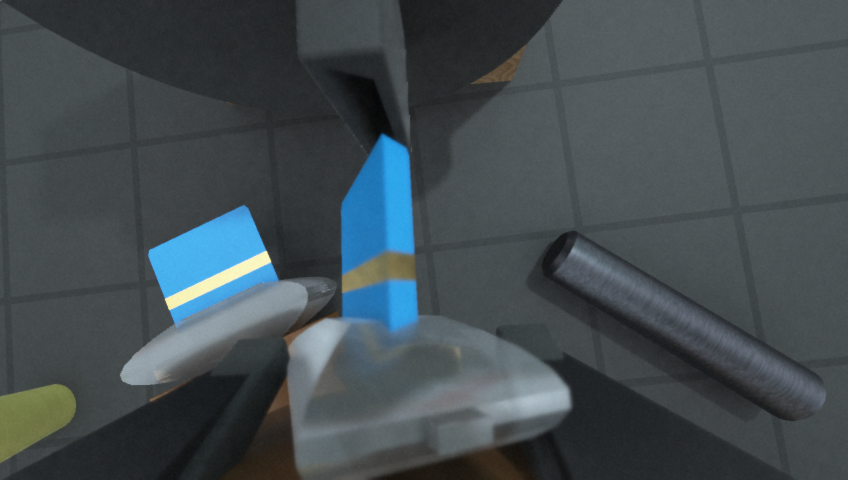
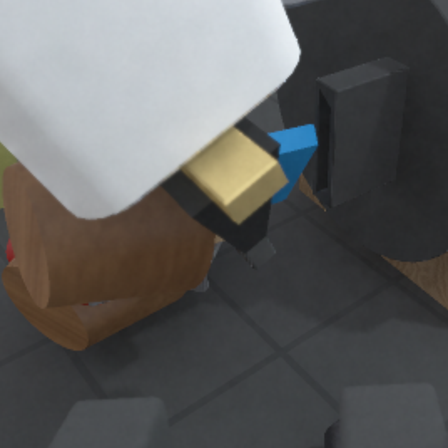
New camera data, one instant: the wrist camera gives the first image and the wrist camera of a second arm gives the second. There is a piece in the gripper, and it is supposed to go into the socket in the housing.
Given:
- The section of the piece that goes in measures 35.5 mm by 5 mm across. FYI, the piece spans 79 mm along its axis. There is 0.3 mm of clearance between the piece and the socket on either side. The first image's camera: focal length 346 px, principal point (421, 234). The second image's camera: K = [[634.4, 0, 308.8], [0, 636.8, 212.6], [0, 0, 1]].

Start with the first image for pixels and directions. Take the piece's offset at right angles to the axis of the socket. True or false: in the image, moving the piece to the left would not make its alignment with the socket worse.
False
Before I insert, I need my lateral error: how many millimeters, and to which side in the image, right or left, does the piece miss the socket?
1.2 mm, left
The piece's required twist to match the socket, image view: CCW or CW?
CCW
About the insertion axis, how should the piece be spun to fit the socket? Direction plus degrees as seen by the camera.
CCW 25°
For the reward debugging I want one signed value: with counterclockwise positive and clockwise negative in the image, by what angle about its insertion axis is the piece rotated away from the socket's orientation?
-25°
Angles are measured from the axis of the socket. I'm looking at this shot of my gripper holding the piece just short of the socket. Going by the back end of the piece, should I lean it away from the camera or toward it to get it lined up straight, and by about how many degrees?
Away from the camera, 7°
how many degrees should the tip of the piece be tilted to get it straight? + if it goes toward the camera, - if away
+7°
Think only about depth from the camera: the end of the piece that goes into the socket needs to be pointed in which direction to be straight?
Toward the camera
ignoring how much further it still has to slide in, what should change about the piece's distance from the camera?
make it closer
